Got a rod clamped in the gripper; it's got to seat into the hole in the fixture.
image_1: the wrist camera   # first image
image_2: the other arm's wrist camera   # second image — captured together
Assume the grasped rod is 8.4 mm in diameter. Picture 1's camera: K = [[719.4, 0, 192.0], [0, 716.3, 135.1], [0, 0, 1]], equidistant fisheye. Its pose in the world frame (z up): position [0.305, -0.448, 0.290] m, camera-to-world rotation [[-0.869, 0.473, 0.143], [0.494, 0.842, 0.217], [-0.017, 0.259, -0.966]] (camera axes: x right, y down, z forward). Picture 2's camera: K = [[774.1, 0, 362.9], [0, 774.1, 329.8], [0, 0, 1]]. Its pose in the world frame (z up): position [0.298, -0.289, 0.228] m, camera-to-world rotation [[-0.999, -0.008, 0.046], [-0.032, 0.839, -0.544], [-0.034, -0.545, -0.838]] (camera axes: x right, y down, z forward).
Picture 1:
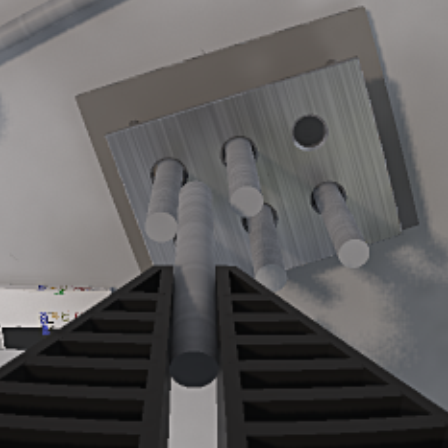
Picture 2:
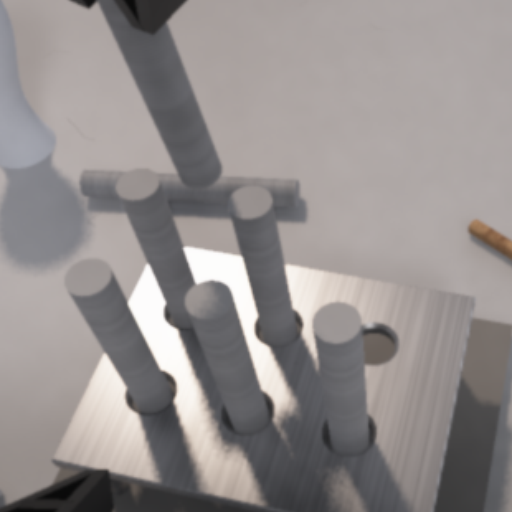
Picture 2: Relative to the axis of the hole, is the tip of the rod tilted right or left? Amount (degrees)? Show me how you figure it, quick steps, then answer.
Tip at [201, 171]
30 mm back along its center line: [150, 52]
If it were straight, that would be at [162, 38]
The difference has a component of 13.0 px left
At about 6.29 px/mm, that's 13.0 / 6.29 = 2.1 mm
Its tail end leans asin(2.1 / 30) = 4° that way, so its tip points right
So: 4° right

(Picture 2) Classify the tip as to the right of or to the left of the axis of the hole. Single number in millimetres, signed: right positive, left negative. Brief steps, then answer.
Tip at [201, 171], hole at [373, 343]
Gap along the axis ≈ 42.7 mm
Pushed straight in, it lands at [238, 299]
Its miss has a component of 125.2 px left
Scale that way ≈ 4.26 px/mm
Offset = 125.2 / 4.26 = 29.4 mm
So: -29.4

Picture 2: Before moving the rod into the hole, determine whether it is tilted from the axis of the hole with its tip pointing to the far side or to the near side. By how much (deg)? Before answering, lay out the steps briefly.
If it were straight, the rod would be seen about 46° from end-on
It's seen about 42° from end-on
Its tail end leans 46 - 42 = 4° to the near side, so its tip points to the far side
So: 4° to the far side

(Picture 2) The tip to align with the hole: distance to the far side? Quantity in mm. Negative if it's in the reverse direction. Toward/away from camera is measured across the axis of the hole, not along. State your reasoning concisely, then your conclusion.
Picture 2: tip at [201, 171], hole at [373, 343]
Picture 1: tip at [195, 196], hole at [309, 132]
Let g be the gap along the axis, d the offset away from picture 2's camera, and s the offset to the right in picture 2
s ≈ -29.4 mm
In picture 2 it looks 34.9 mm out along the axis: 0.53 g + 0.84 d + 0.13 s = 34.9
In picture 1 it looks 0.3 mm out along the axis: 0.29 g - 0.94 d - 0.2 s = 0.3
Solving: g = 42.7 mm, d = 19.1 mm
So: -19.1
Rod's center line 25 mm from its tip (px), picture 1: [195, 246]
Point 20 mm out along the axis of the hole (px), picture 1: [319, 150]
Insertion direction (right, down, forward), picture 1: [0.02, -0.26, 0.97]
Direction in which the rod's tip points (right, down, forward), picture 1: [0.01, -0.37, 0.93]
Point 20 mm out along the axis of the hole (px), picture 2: [371, 292]
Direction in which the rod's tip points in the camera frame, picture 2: [0.08, 0.46, 0.89]
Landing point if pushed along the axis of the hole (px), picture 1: [197, 149]

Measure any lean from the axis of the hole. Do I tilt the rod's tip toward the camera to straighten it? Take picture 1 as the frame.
No.

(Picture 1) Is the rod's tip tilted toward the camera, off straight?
Yes.
